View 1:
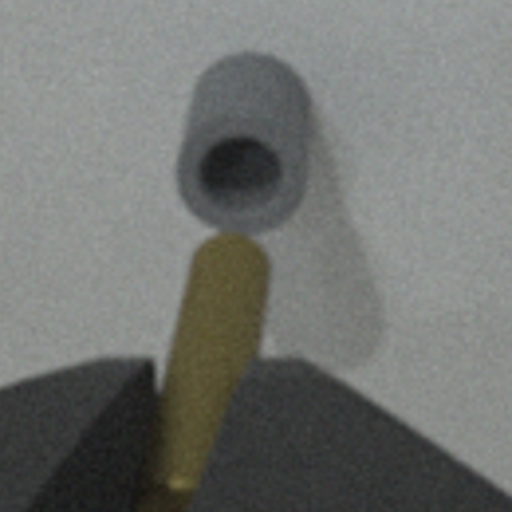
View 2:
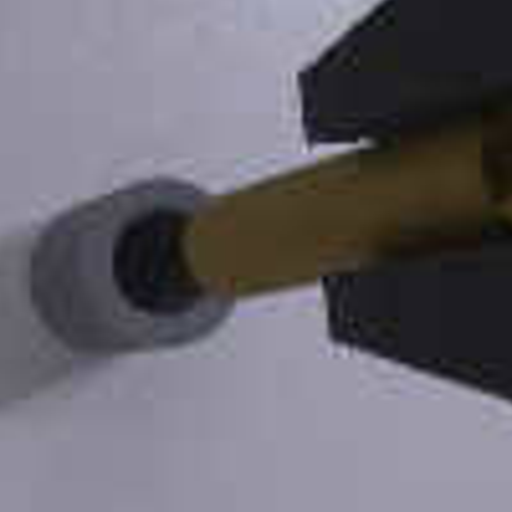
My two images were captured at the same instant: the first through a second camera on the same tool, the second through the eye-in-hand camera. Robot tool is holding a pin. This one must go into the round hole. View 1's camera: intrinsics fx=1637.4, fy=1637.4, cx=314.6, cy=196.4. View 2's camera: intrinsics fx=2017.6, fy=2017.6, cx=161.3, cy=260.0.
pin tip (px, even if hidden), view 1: (231, 267)
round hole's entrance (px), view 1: (241, 176)
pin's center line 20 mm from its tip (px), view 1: (210, 377)
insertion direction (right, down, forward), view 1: [0.02, -0.43, 0.90]
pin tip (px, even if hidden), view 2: (232, 246)
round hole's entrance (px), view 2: (164, 262)
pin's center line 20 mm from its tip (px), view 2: (359, 212)
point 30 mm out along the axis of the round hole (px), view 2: (306, 227)
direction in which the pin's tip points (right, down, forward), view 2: [-0.34, 0.09, 0.94]
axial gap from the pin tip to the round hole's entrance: 18 mm
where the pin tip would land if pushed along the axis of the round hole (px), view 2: (156, 265)
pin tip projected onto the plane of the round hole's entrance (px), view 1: (243, 182)

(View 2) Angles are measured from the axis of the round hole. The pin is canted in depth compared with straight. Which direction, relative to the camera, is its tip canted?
Toward the camera
